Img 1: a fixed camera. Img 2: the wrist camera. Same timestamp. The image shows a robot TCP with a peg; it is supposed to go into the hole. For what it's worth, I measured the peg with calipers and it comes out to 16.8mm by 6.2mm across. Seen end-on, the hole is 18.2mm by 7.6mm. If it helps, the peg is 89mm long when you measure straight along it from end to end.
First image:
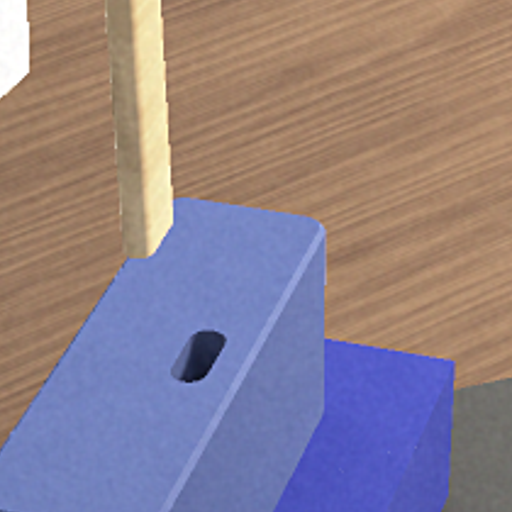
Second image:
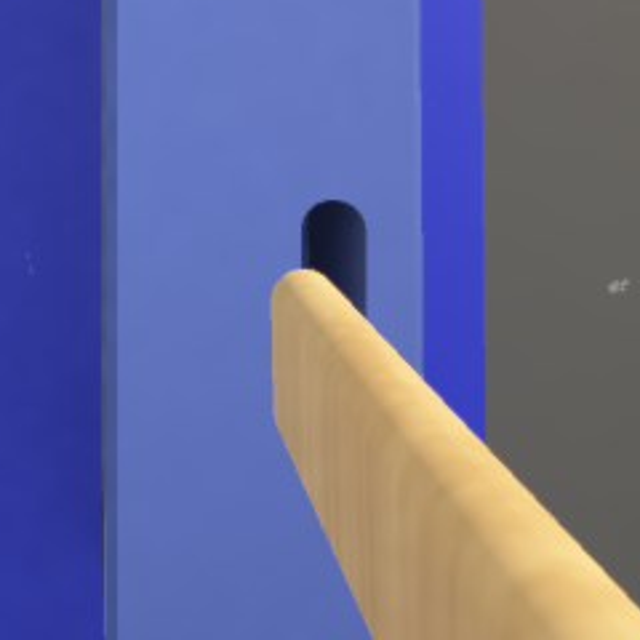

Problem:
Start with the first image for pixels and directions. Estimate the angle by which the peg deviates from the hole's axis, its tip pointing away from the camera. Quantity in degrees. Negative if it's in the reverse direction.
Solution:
-1
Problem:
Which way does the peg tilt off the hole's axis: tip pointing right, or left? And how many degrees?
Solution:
1° right
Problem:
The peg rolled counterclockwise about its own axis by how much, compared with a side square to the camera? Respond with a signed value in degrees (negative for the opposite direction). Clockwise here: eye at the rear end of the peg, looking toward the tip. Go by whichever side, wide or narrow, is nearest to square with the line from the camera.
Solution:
-21
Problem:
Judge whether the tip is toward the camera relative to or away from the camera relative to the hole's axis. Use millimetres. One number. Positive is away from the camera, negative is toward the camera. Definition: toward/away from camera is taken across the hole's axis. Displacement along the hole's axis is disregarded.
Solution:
1.0
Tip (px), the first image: (148, 235)
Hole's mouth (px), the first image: (198, 356)
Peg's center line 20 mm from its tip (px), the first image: (142, 145)
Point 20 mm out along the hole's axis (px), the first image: (195, 272)
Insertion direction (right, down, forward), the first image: [0.07, 0.78, 0.63]
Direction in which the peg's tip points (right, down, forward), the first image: [0.09, 0.78, 0.62]
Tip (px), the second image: (305, 357)
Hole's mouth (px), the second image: (334, 275)
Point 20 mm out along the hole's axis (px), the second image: (376, 315)
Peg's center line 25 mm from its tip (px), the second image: (363, 448)
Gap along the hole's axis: 28.3 mm
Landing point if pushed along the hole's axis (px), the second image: (259, 292)
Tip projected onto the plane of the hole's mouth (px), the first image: (153, 354)
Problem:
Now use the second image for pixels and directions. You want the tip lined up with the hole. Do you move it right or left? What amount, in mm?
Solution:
8.7 mm right
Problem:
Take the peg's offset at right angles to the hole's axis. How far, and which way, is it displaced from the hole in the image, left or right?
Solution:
8.7 mm left
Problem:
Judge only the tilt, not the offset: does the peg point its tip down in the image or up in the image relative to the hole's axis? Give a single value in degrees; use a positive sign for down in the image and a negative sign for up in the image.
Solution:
0
